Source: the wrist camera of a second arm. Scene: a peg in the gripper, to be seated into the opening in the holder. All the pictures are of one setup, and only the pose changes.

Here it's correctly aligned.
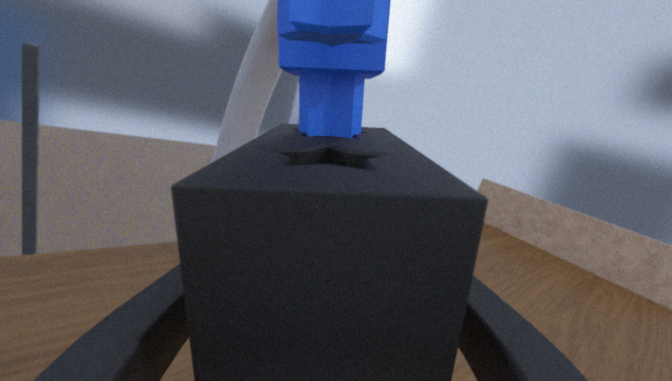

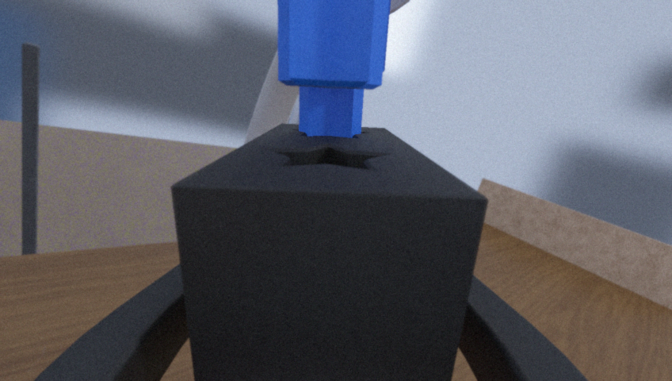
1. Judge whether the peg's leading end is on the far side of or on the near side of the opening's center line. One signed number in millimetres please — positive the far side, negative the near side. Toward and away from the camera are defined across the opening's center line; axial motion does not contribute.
0.0
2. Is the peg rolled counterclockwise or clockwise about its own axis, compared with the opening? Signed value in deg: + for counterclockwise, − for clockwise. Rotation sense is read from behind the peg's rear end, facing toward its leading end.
0
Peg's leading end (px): (329, 87)
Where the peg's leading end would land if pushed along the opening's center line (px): (327, 154)
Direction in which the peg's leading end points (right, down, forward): [-0.04, 0.96, 0.29]
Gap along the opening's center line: 15.3 mm

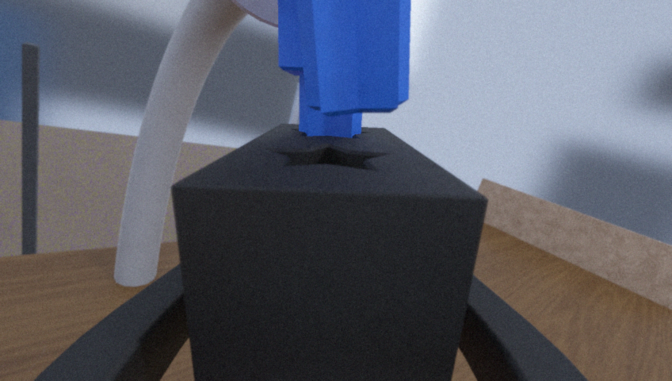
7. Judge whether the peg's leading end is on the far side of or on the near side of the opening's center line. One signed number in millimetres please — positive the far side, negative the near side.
+0.3
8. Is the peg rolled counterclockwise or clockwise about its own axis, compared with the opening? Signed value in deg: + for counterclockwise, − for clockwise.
-2
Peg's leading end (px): (357, 109)
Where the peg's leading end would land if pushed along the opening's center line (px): (354, 156)
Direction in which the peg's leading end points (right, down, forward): [0.07, 0.93, 0.37]
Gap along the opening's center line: 10.8 mm

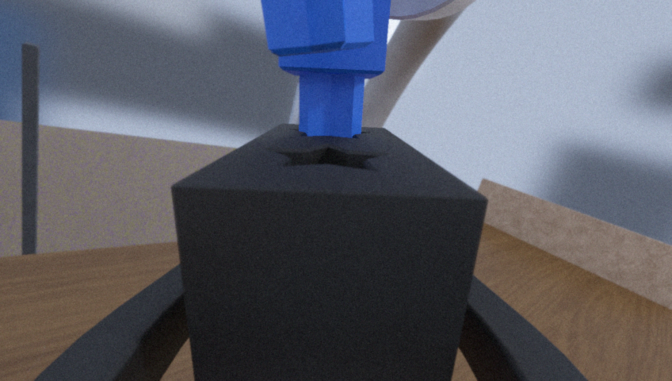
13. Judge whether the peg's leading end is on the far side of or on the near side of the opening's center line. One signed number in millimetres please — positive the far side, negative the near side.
+1.7
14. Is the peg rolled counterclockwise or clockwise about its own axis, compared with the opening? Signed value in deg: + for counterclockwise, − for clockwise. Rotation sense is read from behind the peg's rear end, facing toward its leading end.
-9
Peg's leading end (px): (318, 52)
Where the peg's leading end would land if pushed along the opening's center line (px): (315, 153)
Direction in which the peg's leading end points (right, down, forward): [0.09, 0.92, 0.38]
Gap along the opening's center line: 22.5 mm

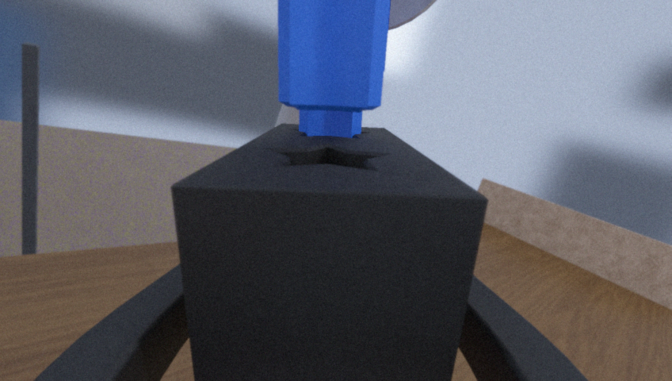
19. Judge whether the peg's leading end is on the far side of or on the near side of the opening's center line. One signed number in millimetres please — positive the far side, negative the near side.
-0.3
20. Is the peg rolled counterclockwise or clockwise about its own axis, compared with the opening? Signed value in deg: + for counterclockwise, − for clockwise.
0
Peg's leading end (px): (329, 109)
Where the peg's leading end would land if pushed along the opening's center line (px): (327, 155)
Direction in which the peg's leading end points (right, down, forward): [-0.04, 0.95, 0.30]
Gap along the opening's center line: 10.6 mm

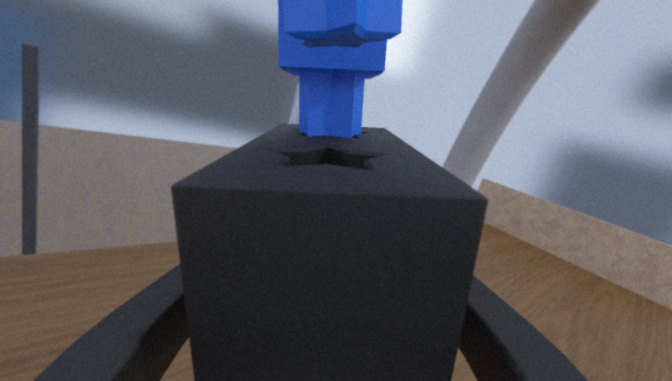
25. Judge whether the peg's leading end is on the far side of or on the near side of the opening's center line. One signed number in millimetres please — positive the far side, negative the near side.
+0.7
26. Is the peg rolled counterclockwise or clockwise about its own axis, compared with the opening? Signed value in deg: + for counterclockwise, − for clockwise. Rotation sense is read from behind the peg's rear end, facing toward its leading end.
-25
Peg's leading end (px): (341, 41)
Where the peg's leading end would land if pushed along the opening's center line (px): (335, 154)
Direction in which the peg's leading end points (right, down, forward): [0.02, 0.96, 0.29]
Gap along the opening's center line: 24.7 mm

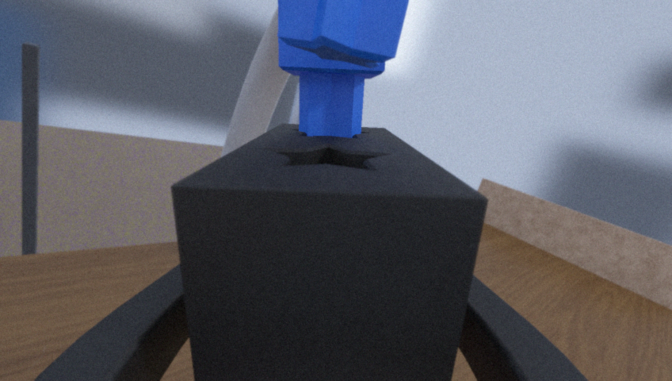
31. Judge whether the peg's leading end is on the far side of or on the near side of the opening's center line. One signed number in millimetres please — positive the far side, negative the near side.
-2.7
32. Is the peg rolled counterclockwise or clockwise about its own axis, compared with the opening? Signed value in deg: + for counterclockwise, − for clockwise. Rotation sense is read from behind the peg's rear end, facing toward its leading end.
+21
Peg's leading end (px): (337, 56)
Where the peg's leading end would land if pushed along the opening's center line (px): (333, 157)
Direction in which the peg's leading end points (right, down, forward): [-0.20, 0.94, 0.27]
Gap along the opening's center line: 21.4 mm
